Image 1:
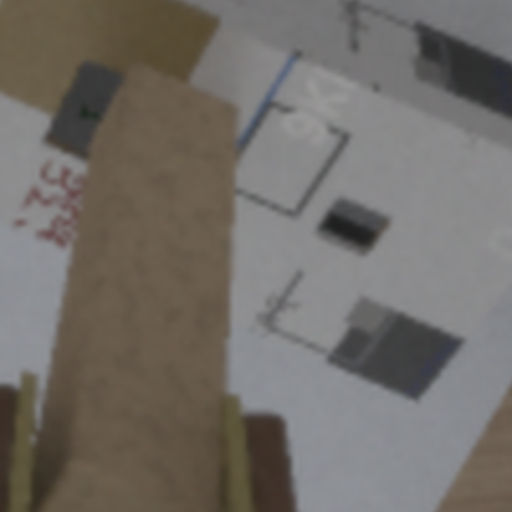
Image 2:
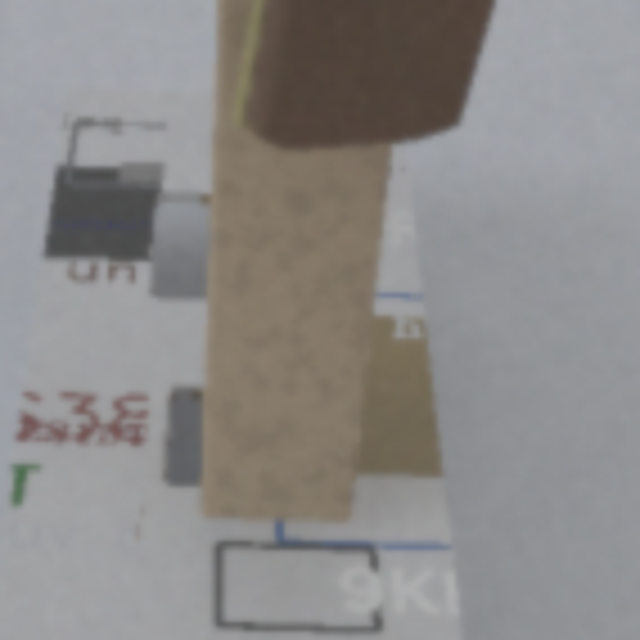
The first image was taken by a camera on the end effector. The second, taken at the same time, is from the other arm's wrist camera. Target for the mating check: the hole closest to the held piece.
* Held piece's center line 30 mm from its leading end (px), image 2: (293, 214)
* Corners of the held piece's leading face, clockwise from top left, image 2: (202, 420), (344, 424), (351, 525), (200, 520)
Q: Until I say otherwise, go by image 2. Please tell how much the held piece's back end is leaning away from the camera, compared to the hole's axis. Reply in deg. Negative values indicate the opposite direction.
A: 0.0
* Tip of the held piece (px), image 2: (274, 471)
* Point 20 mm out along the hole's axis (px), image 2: (249, 272)
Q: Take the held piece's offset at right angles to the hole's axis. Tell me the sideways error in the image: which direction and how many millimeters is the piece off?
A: Right, 3.4 mm
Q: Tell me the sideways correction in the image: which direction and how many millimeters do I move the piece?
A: Left, 3.4 mm
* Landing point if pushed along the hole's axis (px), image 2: (274, 472)
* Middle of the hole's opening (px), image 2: (241, 436)
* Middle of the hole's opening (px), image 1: (116, 124)
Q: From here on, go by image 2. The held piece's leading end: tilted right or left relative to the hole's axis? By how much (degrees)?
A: Left, 0.1°
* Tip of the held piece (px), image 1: (164, 123)
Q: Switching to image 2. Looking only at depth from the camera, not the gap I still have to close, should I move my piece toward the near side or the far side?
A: Toward the far side.
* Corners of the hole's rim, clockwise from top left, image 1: (84, 59), (194, 106), (147, 188), (41, 142)
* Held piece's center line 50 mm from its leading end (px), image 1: (121, 487)
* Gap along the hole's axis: 0.2 mm
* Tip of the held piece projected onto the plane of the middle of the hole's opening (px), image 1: (164, 122)
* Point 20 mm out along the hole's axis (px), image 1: (96, 243)
